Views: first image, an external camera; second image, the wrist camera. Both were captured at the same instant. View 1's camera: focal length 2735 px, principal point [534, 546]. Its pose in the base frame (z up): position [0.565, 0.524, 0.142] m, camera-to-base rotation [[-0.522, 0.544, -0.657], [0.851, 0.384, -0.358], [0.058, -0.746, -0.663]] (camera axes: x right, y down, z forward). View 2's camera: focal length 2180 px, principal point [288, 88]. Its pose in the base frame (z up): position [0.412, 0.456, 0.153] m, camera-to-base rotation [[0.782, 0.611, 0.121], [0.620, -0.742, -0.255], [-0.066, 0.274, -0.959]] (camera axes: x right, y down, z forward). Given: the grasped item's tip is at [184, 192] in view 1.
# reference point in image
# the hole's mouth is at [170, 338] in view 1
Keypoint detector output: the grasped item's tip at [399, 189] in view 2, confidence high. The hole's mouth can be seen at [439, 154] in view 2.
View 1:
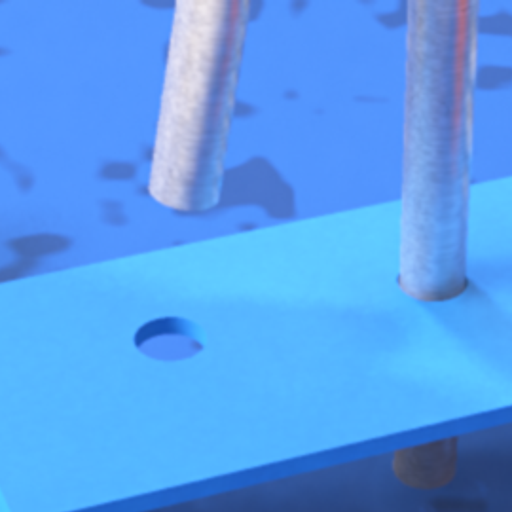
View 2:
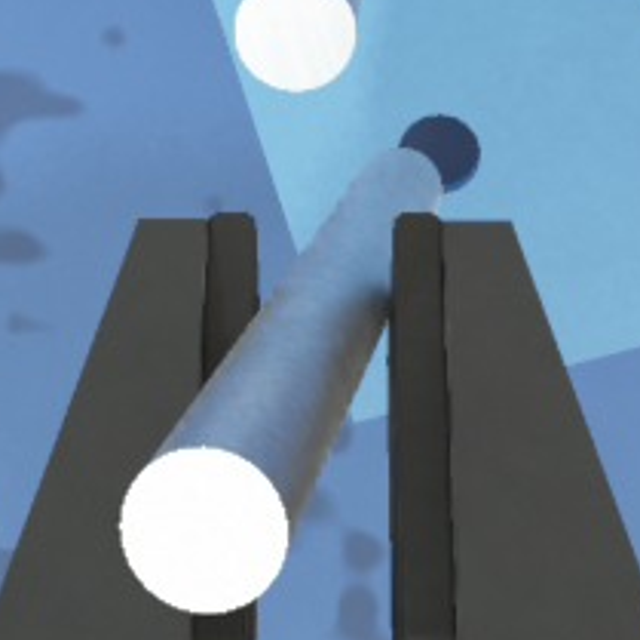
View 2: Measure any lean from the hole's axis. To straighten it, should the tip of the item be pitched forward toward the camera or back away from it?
The tip should be pitched forward toward the camera.
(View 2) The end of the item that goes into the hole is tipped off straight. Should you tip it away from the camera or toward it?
toward
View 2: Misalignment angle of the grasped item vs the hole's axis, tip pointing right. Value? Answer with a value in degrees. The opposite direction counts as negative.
4
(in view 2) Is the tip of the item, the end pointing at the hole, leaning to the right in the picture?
Yes
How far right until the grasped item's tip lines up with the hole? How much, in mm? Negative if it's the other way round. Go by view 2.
2.4
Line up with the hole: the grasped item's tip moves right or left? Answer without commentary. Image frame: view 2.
Right
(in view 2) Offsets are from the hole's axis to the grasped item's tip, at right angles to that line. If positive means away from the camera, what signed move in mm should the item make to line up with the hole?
+1.3 mm
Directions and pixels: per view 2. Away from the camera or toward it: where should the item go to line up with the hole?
Away from it
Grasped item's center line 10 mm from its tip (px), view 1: [203, 67]
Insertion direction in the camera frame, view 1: [-0.06, 0.75, 0.66]
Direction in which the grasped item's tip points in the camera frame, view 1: [-0.21, 0.79, 0.58]
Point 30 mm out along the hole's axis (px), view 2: [439, 332]
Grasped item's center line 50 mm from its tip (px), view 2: [276, 403]
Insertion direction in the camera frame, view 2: [0.07, -0.27, 0.96]
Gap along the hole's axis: 11.3 mm
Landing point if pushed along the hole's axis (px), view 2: [402, 133]
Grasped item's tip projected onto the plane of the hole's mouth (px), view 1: [188, 318]
